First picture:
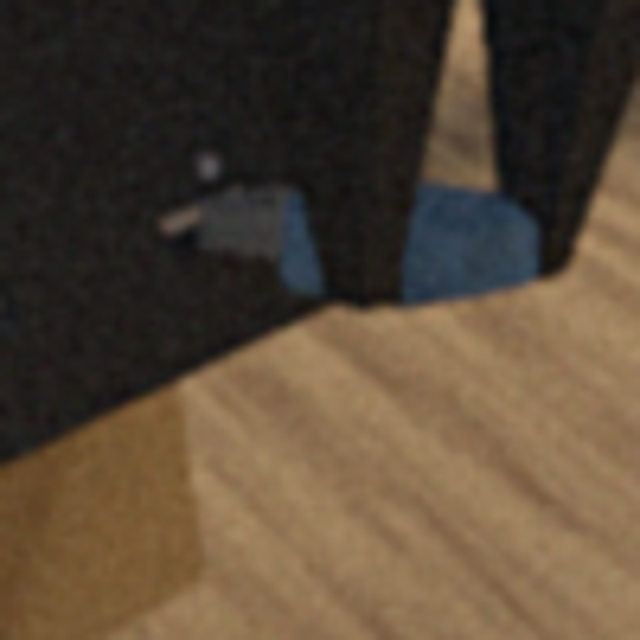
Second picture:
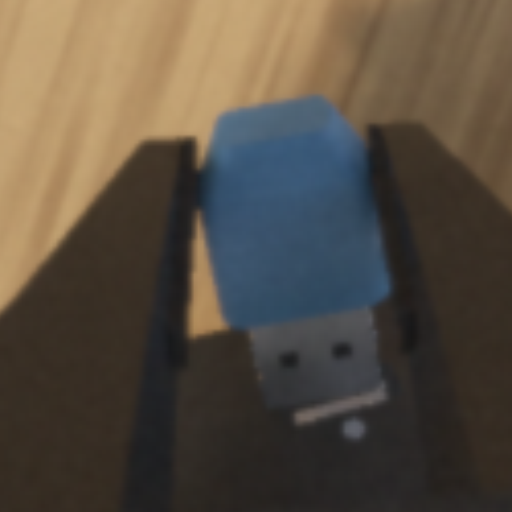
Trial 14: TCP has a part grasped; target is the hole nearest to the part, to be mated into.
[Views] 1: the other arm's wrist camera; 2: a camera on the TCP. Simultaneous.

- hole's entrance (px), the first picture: [213, 220]
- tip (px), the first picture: [238, 215]
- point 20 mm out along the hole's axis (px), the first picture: [366, 254]
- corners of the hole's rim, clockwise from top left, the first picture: [160, 215], [258, 173], [264, 224], [168, 267]
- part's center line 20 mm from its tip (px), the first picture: [404, 242]
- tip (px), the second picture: [323, 384]
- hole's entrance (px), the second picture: [338, 393]
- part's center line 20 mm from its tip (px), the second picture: [291, 219]
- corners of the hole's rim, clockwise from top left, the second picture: [272, 391], [388, 360], [405, 394], [284, 427]
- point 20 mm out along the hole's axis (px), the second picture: [325, 224]
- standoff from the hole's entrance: 1.7 mm
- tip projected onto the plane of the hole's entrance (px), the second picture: [324, 398]
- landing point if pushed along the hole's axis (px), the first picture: [225, 212]
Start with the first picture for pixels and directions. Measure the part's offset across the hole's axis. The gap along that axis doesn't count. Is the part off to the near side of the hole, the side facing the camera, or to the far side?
far
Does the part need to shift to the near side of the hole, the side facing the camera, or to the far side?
near
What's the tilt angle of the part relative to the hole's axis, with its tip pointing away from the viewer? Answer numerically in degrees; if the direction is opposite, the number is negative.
-4
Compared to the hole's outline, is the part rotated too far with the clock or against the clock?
with
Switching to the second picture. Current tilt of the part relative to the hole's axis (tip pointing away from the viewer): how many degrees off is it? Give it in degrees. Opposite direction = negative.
1
